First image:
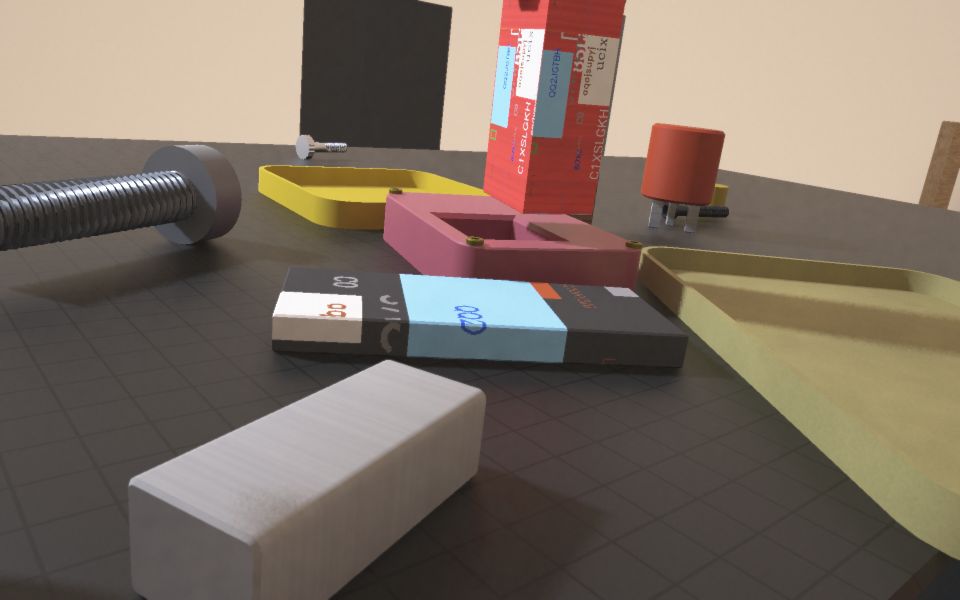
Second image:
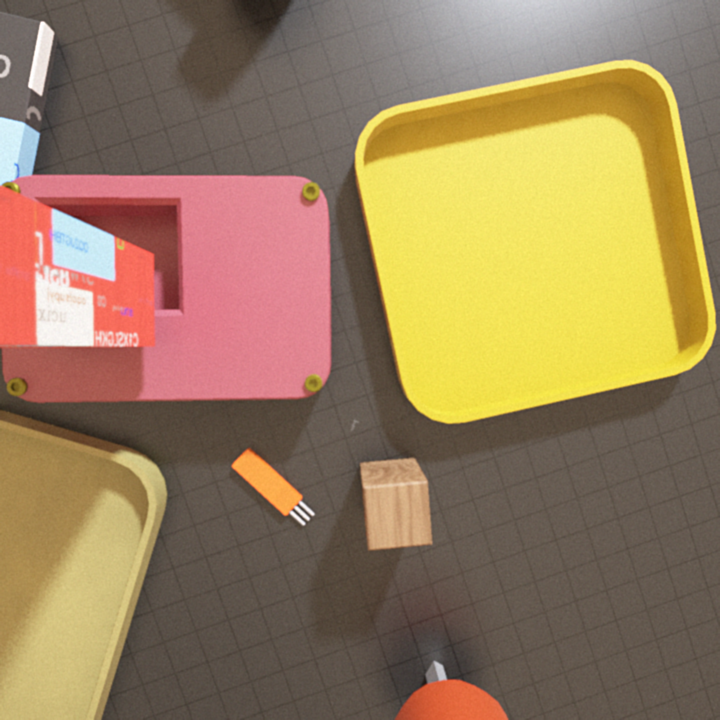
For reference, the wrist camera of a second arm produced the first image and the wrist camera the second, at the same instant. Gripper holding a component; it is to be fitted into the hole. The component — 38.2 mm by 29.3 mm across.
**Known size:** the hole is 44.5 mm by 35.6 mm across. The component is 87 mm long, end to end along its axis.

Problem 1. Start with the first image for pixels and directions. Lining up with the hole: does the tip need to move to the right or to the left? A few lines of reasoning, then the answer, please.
Tip at [535, 203], hole at [496, 225]
Gap along the axis ≈ 9.8 mm
Pushed straight in, it lands at [532, 227]
Its miss has a component of 36.0 px to the right
Scale that way ≈ 2.53 px/mm
Offset = 36.0 / 2.53 = 14.2 mm
=> left

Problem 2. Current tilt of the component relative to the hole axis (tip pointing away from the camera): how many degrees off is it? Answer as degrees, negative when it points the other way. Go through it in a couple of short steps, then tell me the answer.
If it were straight, the component would be seen about 82° from end-on
It's seen about 79° from end-on
Its rear end leans 82 - 79 = 3° nearer to the camera, so its tip points further from the camera
=> 3

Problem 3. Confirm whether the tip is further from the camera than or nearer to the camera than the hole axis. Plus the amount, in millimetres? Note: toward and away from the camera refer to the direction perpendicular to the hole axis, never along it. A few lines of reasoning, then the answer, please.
The first image: tip at [535, 203], hole at [496, 225]
The second image: tip at [94, 301], hole at [109, 256]
Let g be the gap along the axis, d the offset away from the first image's camera, and s the offset to the right in the first image
s ≈ 14.2 mm
In the first image it looks 10.7 mm out along the axis: 0.98 g + 0.18 d = 10.7
In the second image it looks 0.1 mm out along the axis: 0.4 g - 0.91 d + 0.11 s = 0.1
Solving: g = 9.8 mm, d = 5.9 mm
=> further, 5.9 mm

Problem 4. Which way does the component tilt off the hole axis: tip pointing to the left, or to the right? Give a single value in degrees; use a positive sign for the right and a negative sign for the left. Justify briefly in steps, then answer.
Tip at [535, 203]
50 mm back along its center line: [552, 70]
If it were straight, that would be at [553, 70]
The difference has a component of 0.6 px to the left
At about 2.69 px/mm, that's 0.6 / 2.69 = 0.2 mm
Its rear end leans asin(0.2 / 50) = 0° that way
=> 0
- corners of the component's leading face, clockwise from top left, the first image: [483, 192], [546, 193], [592, 215], [522, 214]
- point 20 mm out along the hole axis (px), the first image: [502, 174]
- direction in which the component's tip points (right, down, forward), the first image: [-0.10, 0.94, 0.33]
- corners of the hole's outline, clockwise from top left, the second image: [39, 203], [175, 203], [177, 309], [43, 310]
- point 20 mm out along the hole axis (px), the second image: [80, 247]
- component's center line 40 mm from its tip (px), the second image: [14, 286]
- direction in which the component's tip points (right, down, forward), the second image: [0.00, -0.02, 1.00]
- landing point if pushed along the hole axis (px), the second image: [107, 302]
